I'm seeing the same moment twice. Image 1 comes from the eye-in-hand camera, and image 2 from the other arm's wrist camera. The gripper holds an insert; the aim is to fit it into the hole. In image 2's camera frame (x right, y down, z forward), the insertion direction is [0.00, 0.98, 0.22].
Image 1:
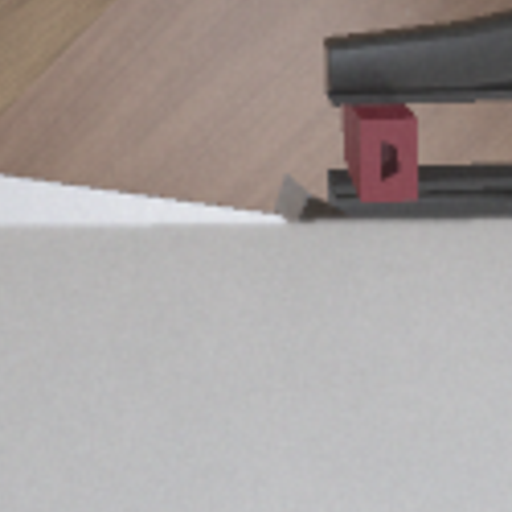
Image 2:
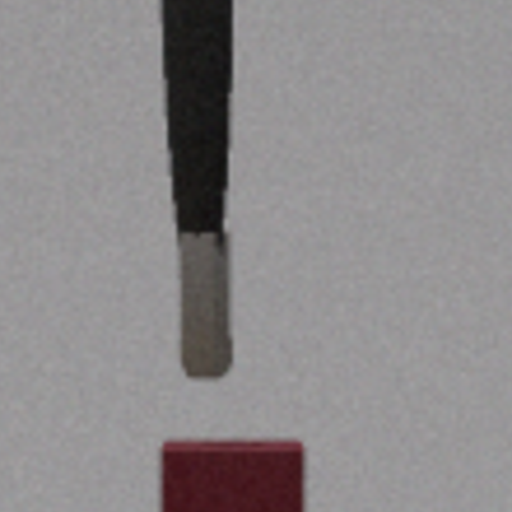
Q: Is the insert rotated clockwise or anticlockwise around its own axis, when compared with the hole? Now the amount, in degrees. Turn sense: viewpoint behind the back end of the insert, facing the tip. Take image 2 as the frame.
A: 20.8 deg clockwise
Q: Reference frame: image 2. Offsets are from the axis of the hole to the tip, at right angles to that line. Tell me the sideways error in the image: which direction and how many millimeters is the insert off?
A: Left, 3 mm
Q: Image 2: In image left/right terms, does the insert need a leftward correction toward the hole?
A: No
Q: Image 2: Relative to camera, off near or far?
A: Far
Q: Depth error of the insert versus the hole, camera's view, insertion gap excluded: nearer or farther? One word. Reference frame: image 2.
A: farther
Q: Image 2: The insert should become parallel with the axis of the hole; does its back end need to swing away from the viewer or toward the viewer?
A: Away
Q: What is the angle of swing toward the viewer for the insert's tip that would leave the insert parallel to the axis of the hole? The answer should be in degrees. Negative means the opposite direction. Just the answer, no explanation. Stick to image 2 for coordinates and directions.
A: 10.8
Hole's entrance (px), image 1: (389, 160)
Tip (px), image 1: (285, 190)
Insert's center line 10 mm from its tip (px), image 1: (302, 206)
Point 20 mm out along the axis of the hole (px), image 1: (406, 190)
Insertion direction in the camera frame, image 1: [-0.10, -0.22, 0.97]
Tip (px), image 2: (202, 377)
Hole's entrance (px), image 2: (232, 446)
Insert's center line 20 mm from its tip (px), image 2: (198, 155)
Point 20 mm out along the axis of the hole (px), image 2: (232, 197)
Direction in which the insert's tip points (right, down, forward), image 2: [0.01, 0.92, 0.40]
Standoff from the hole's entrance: 4 mm
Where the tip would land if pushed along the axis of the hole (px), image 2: (202, 426)
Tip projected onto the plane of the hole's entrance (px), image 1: (284, 184)
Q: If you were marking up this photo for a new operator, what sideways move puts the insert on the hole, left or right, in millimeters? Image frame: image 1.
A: Right, 14 mm
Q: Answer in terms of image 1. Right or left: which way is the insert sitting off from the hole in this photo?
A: left
